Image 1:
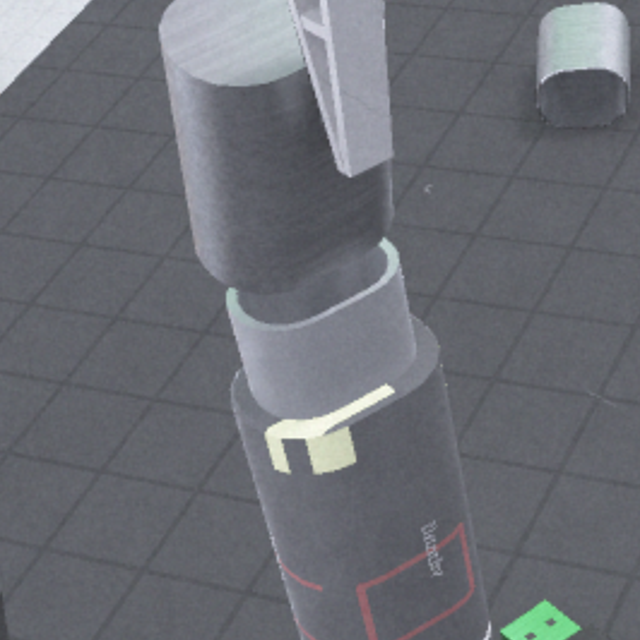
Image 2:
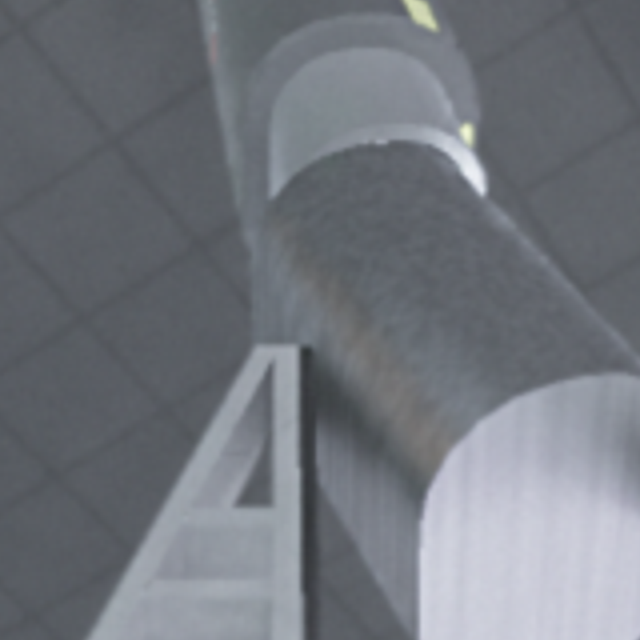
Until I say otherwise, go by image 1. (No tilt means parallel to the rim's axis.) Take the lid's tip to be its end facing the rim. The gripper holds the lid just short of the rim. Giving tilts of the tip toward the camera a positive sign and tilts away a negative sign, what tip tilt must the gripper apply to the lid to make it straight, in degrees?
+11.4°

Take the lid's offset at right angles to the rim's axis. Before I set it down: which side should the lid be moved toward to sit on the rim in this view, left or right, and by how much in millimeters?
Right, 0.7 millimeters

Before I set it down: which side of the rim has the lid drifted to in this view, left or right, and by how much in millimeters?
Left, 0.7 millimeters

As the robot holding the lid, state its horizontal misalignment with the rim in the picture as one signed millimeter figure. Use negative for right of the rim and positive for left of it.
+0.7 mm

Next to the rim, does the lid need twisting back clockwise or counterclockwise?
clockwise

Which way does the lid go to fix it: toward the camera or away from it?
Toward the camera, 2.7 mm.

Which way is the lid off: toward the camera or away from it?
Away from the camera, 2.7 mm.

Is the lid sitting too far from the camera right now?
Yes

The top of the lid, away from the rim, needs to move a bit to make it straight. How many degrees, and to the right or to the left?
5.4° to the left

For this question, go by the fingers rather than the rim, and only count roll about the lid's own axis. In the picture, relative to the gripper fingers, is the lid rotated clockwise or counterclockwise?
It's rotated counterclockwise.

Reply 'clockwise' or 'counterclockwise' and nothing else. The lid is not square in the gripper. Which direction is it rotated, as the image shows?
counterclockwise

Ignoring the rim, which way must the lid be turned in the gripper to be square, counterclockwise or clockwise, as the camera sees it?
It must be turned clockwise in the gripper.
